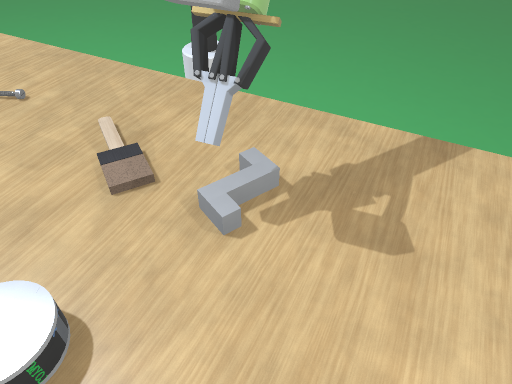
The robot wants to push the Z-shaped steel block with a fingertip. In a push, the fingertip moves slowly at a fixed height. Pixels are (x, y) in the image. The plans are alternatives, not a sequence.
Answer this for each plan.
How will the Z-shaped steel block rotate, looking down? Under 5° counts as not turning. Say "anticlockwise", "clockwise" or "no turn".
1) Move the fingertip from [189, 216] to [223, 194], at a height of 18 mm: no turn
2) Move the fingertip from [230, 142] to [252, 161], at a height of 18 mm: clockwise
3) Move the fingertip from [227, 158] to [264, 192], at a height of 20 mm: clockwise
